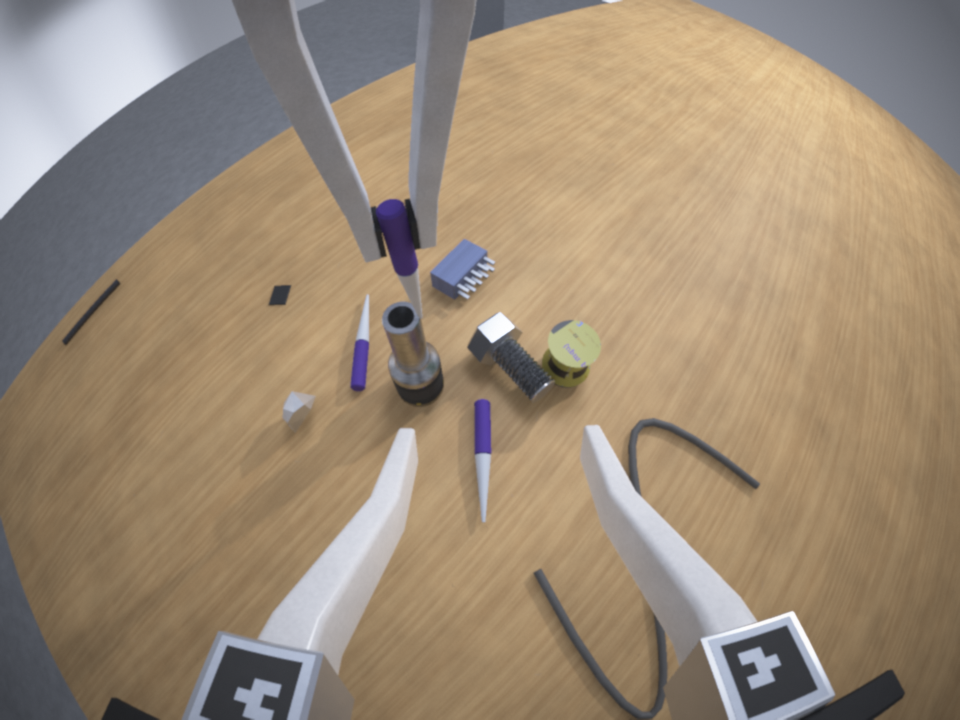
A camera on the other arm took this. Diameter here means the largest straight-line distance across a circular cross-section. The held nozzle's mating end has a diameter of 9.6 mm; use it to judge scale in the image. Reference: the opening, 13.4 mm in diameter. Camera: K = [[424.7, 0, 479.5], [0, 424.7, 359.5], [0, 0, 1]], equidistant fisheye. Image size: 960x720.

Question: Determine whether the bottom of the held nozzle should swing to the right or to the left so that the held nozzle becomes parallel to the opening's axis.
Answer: Left
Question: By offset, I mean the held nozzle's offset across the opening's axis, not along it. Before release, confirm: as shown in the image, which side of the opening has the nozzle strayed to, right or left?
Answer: Right
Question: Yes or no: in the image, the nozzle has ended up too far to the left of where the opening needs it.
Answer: No
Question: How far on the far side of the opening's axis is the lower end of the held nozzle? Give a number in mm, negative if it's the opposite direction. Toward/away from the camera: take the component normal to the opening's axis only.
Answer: -3
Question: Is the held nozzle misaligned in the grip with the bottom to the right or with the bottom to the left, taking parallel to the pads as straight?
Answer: Right
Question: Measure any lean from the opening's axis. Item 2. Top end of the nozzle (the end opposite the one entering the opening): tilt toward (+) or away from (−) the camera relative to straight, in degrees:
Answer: 2°
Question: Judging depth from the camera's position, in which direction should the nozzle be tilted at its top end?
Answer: Away from the camera's position
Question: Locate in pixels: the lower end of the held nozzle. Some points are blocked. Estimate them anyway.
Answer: (420,317)
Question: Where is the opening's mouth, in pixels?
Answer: (400,317)
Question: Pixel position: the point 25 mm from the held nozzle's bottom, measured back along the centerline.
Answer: (412,288)
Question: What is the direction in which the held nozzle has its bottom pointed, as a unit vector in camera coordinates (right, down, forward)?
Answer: [0.02, 0.41, 0.91]
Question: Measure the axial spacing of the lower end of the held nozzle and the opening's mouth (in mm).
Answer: 0
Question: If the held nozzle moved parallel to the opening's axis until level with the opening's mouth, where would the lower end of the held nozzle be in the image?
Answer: (420,317)
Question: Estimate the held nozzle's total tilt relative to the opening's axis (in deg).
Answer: 3
